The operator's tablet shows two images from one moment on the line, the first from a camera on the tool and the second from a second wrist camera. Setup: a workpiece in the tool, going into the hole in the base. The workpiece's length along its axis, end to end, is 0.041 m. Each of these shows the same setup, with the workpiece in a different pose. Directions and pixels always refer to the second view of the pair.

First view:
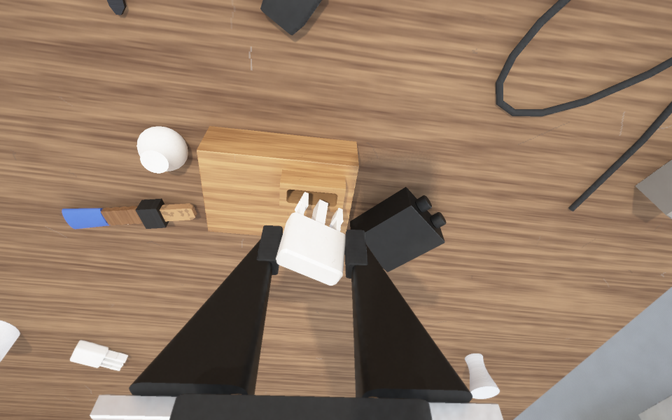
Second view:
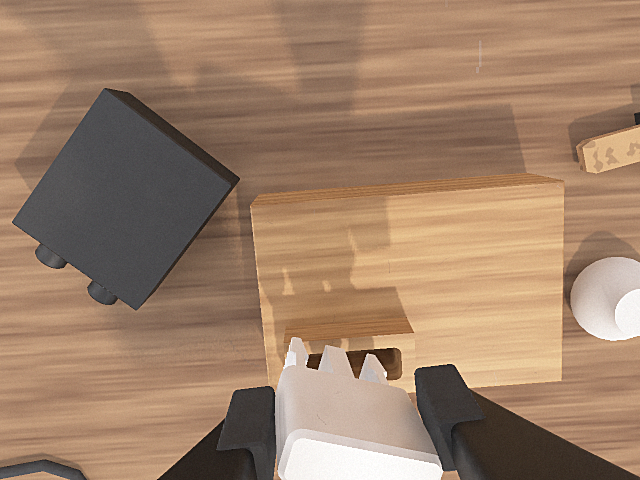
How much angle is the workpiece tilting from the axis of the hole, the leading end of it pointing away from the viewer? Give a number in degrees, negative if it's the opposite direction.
-2
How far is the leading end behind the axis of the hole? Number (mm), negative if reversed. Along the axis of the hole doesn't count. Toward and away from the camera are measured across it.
-3
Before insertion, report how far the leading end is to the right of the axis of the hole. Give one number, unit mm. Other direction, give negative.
-4
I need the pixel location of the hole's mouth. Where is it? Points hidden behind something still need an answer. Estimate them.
(350, 367)
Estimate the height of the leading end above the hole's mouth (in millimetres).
1 mm

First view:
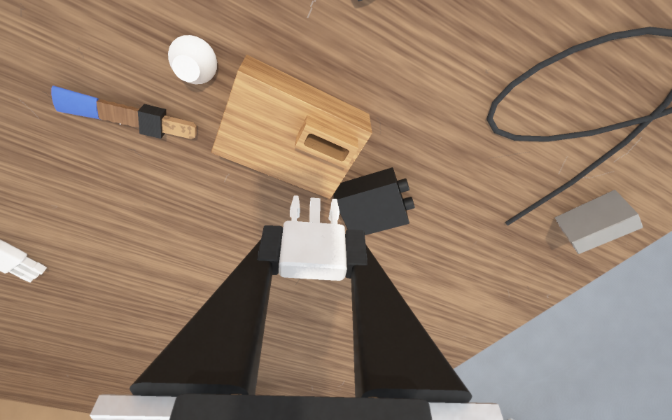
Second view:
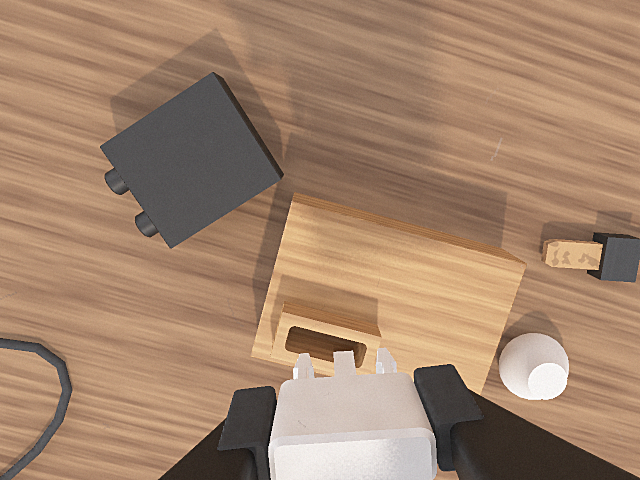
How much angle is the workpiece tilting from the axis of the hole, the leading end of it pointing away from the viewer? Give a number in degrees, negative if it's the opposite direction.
+2
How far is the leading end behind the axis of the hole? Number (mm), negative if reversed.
-9
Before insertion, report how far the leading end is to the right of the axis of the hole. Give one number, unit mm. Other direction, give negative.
+4
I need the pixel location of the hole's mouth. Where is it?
(325, 347)
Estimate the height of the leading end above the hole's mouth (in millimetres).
34 mm

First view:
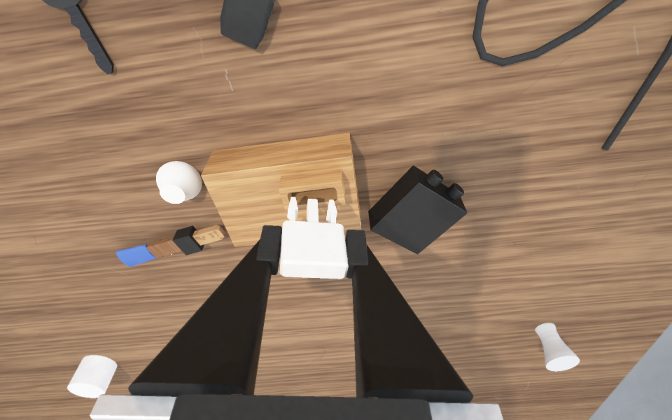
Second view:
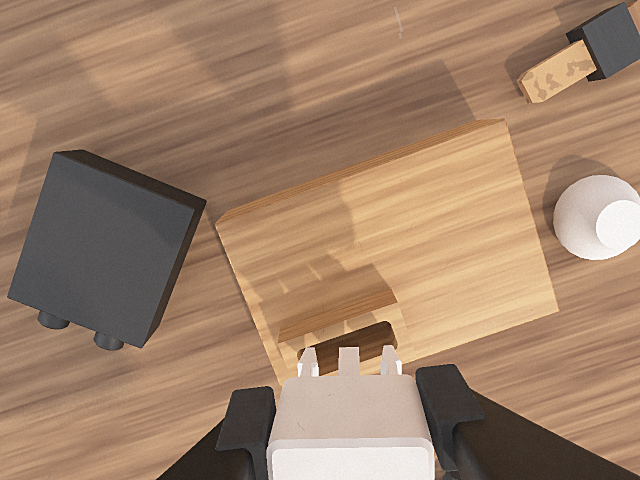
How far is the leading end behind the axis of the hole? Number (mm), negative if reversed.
0
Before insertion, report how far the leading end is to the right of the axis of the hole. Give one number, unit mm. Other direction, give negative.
0
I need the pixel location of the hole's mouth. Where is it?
(347, 350)
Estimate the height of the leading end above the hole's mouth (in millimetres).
5 mm

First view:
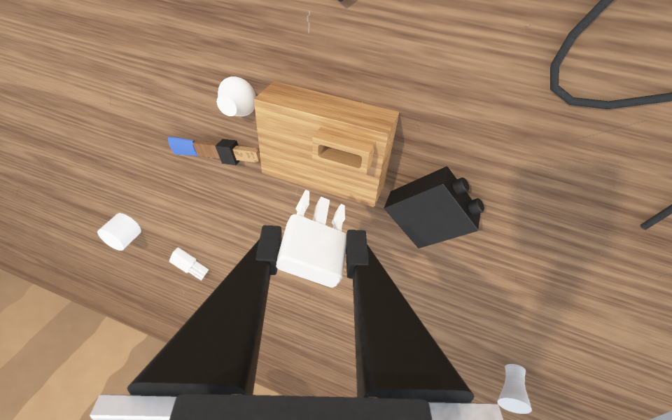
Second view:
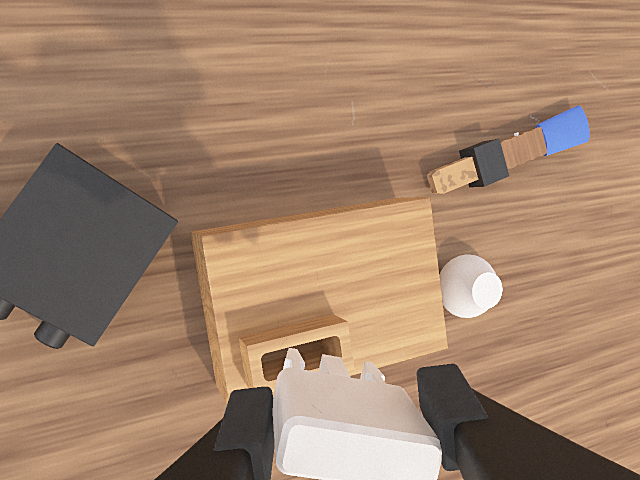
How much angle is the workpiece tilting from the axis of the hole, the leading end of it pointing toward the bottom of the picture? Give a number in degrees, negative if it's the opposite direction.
-3
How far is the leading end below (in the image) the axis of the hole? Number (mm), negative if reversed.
-5
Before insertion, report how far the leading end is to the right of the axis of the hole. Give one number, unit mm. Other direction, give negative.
-4
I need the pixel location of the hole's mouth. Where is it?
(302, 358)
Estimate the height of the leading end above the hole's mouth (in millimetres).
29 mm
